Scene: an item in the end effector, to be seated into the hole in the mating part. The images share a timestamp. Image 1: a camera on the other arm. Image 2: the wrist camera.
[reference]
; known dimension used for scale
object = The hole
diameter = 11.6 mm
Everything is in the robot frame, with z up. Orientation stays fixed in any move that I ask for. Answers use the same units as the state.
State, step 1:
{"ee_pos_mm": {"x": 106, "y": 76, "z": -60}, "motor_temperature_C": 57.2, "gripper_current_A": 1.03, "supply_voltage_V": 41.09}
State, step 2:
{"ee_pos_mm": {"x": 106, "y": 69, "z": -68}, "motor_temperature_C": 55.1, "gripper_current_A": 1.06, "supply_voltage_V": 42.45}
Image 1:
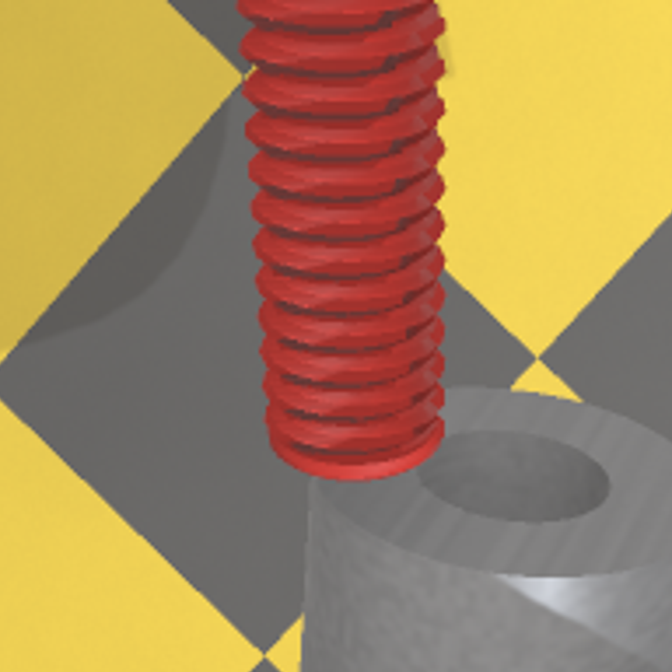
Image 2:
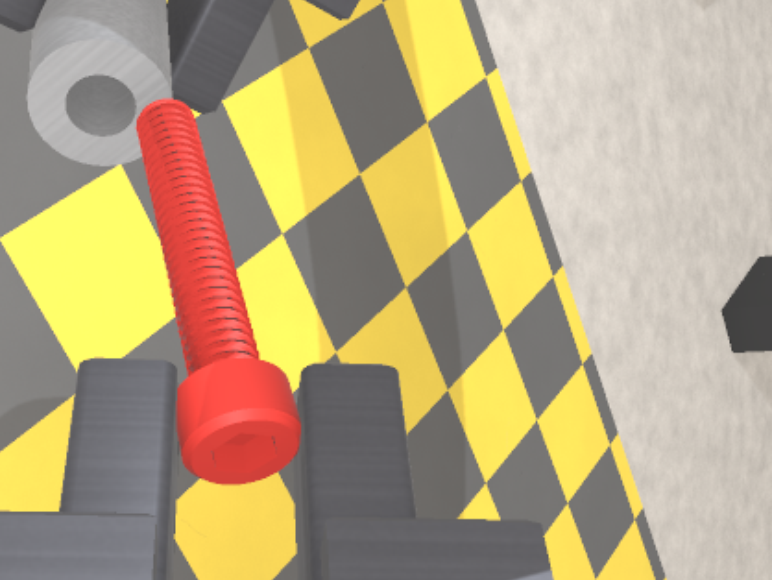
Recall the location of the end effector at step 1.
{"x": 106, "y": 76, "z": -60}
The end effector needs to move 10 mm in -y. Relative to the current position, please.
{"x": 0, "y": -10, "z": 0}
